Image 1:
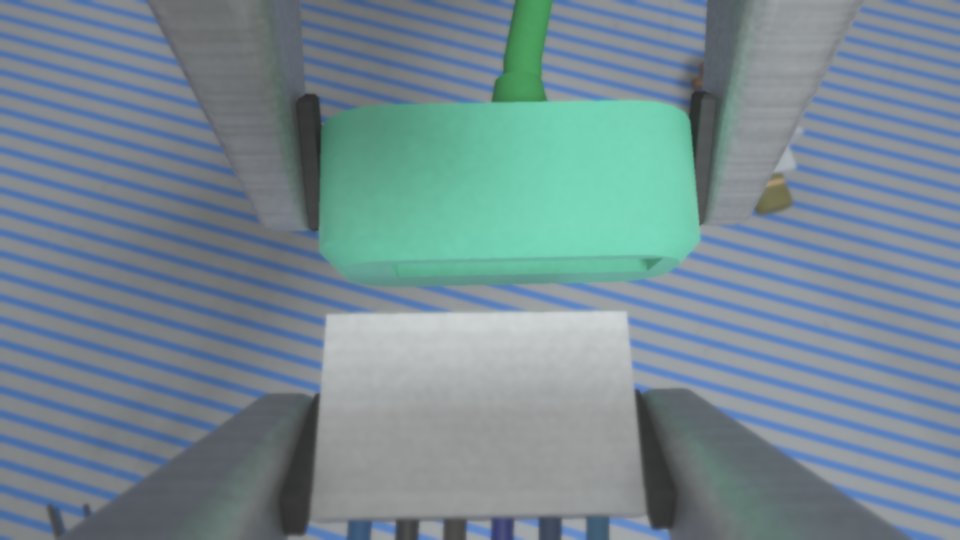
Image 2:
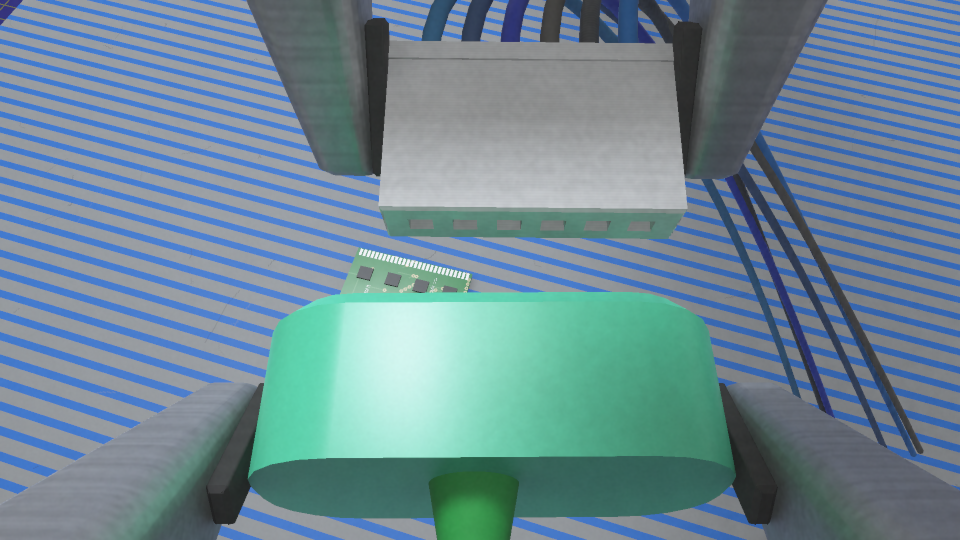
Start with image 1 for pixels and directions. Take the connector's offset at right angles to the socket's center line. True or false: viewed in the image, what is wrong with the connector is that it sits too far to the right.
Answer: False

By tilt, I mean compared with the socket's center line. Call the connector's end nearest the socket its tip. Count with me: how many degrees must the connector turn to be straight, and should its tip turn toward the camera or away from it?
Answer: 12 degrees, toward the camera.

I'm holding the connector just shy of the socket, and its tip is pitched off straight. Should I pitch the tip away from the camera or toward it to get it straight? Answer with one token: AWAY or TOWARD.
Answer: TOWARD

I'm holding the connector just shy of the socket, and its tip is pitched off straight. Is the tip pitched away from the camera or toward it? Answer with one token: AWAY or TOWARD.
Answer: AWAY

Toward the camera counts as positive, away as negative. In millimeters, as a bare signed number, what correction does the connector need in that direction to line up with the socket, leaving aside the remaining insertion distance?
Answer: -7.0

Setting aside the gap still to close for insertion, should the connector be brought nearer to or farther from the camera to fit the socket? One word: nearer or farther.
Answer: farther

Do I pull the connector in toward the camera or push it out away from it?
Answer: Push it out away from the camera, 7.0 mm.
